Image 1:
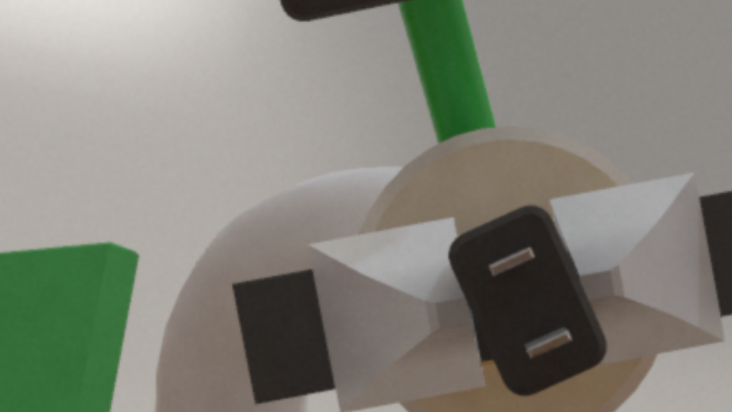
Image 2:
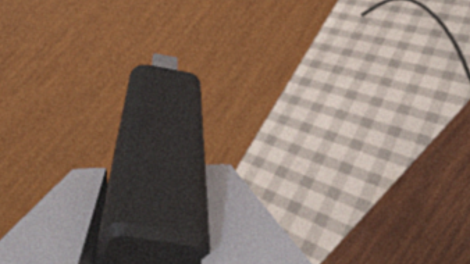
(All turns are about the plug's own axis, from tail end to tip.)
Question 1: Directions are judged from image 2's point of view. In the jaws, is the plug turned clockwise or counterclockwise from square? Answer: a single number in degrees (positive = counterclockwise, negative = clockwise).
-14
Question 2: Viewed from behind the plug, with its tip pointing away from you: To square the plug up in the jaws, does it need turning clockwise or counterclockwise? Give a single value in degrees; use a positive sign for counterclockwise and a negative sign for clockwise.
14
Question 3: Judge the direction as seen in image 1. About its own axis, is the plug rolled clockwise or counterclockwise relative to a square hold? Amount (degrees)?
14° counterclockwise
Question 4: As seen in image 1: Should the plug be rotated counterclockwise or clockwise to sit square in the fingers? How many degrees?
14° clockwise
